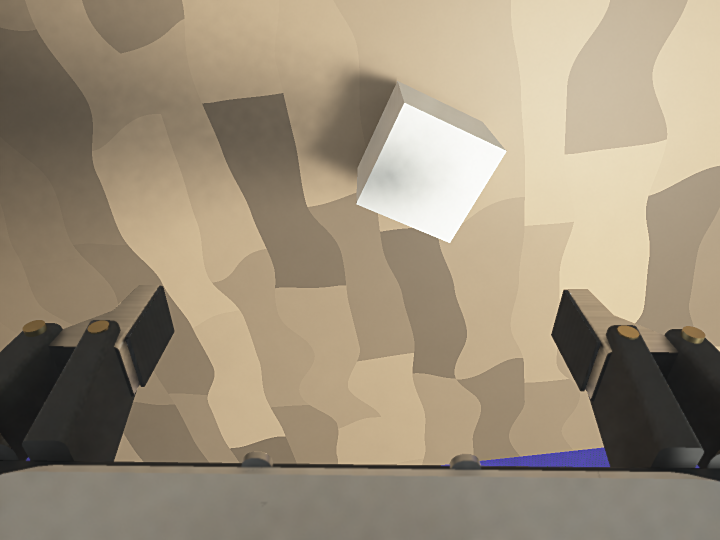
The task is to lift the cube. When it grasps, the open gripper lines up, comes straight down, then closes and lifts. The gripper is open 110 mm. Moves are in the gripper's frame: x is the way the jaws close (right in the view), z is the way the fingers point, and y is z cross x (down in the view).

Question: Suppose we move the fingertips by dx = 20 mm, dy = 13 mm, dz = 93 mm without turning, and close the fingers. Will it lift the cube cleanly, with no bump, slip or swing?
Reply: No

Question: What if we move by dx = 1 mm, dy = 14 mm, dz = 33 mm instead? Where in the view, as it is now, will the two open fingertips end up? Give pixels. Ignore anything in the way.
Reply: (212, 285) and (519, 288)

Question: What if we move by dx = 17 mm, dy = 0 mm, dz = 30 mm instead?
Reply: (250, 257) and (577, 260)

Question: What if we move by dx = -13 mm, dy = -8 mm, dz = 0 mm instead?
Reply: (117, 284) and (517, 288)

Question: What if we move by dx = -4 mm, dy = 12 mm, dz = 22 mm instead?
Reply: (186, 299) and (513, 302)

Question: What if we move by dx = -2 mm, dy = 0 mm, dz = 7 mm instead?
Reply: (172, 293) and (542, 297)

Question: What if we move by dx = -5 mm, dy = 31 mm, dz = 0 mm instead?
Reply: (174, 388) and (519, 392)

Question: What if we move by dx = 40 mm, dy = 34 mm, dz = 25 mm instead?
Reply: (320, 346) and (622, 349)
